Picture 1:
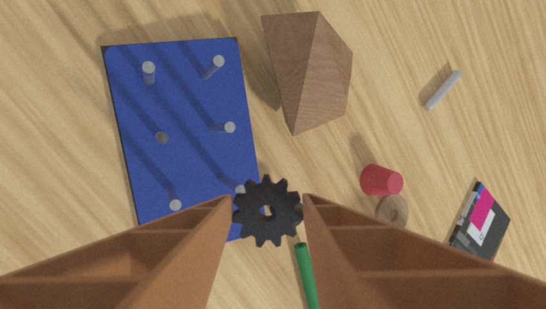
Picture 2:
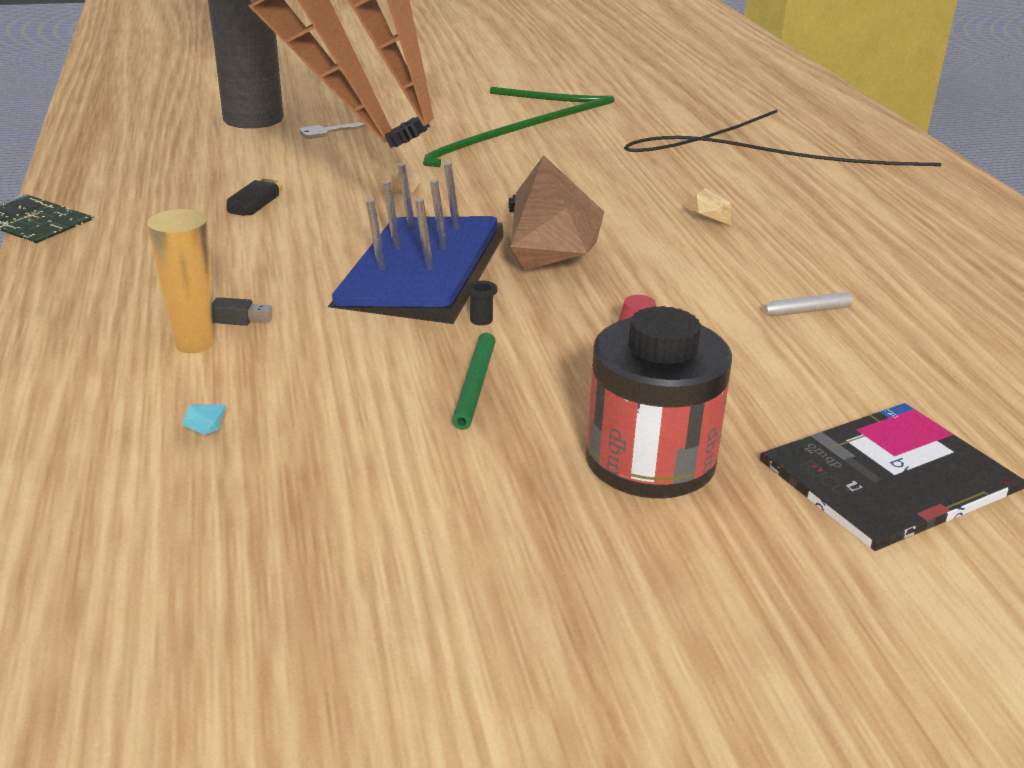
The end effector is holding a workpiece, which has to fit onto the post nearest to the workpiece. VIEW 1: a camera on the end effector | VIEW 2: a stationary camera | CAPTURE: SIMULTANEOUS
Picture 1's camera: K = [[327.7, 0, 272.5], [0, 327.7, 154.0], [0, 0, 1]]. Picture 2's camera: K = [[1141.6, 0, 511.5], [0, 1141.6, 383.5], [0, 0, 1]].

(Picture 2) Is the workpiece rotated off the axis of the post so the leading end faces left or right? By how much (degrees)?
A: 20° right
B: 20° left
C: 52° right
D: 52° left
A
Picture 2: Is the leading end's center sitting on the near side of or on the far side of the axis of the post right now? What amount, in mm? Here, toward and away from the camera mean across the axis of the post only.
0.2 mm to the near side
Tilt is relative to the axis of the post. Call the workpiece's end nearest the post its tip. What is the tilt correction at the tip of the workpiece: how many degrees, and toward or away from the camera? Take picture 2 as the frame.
8° away from the camera
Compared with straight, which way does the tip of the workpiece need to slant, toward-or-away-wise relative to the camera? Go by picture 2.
Away from the camera
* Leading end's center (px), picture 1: (267, 207)
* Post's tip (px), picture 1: (240, 190)
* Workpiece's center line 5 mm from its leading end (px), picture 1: (267, 211)
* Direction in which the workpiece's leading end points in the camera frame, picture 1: [0.01, -0.13, 0.99]
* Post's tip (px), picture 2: (419, 199)
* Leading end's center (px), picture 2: (410, 136)
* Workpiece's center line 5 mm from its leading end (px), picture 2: (406, 128)
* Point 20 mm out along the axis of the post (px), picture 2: (414, 166)
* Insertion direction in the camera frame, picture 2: [0.10, 0.86, 0.50]
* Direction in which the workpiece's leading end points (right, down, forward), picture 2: [0.45, 0.81, 0.38]
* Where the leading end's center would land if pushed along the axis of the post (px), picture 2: (419, 199)
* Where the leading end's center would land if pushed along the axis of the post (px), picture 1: (241, 190)
